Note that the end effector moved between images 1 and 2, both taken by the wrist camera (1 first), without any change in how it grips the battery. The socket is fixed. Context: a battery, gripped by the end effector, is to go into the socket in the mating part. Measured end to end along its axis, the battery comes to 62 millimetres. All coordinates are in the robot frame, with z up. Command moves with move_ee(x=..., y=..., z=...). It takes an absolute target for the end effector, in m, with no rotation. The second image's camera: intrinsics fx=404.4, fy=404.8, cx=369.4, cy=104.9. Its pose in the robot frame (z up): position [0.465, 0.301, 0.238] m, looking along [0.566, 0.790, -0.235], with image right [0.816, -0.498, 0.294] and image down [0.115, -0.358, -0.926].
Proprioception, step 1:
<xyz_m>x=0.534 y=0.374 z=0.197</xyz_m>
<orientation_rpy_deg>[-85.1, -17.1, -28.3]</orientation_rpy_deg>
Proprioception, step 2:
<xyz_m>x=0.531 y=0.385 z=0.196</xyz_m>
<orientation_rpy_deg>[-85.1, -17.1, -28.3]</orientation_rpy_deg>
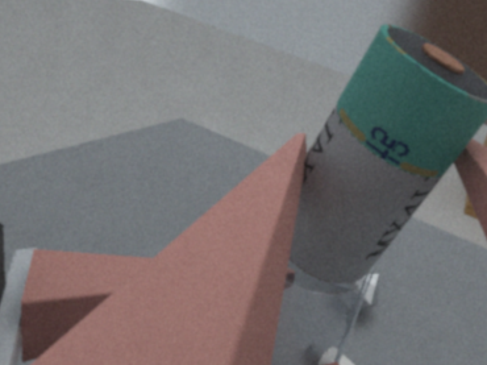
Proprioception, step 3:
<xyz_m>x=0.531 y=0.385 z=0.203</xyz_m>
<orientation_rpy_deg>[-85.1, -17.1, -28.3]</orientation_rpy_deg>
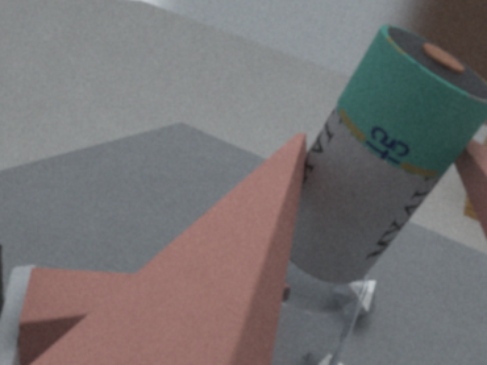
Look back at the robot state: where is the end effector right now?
x=0.531 y=0.385 z=0.203
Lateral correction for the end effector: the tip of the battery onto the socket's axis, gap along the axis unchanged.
move_ee(x=0.533, y=0.389, z=0.203)
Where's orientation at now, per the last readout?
[-85.1, -17.1, -28.3]
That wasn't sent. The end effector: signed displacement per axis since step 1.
x=-0.003 y=0.011 z=0.006
